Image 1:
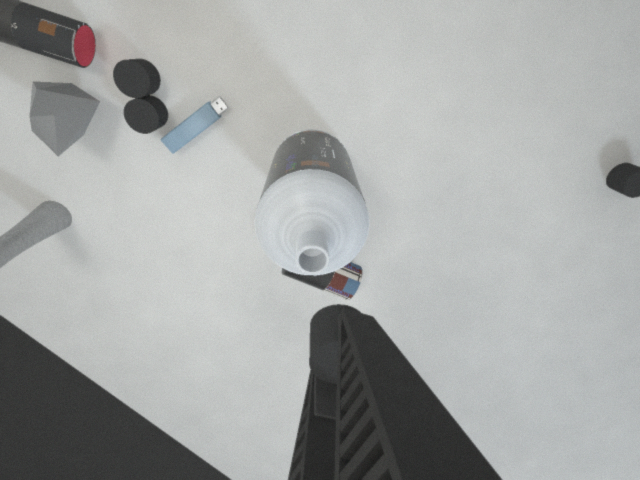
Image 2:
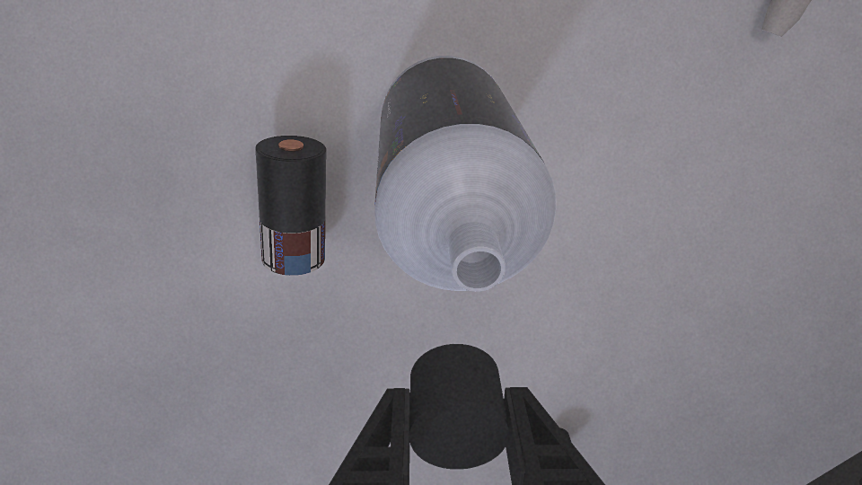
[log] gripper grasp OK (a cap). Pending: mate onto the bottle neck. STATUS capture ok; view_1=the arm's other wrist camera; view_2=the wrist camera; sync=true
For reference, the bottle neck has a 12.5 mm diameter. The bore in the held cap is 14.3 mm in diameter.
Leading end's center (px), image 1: (337, 324)
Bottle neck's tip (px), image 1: (312, 260)
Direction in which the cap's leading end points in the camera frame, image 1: [-0.01, -0.51, 0.86]
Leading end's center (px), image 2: (454, 376)
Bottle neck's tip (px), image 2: (478, 270)
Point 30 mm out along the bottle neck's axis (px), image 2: (500, 361)
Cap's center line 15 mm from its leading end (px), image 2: (459, 435)
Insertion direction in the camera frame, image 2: [-0.05, -0.51, 0.86]
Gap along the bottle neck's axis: 21.9 mm
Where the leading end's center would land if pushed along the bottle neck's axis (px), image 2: (446, 310)
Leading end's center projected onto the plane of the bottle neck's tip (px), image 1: (334, 284)
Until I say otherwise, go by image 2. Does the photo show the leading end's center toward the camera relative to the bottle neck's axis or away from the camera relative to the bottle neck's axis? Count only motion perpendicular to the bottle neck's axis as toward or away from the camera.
Away
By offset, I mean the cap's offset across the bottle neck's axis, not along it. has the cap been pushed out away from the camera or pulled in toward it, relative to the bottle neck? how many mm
pushed out away from the camera, 9.9 mm
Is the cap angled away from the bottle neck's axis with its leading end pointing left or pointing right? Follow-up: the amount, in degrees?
Right, 2 degrees
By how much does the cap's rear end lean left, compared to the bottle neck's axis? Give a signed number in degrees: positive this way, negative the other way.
2
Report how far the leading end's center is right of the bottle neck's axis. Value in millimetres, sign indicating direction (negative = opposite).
-9.2
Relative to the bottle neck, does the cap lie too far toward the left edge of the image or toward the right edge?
It lies too far toward the left edge.
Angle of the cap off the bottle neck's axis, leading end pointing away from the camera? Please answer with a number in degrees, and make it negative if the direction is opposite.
0
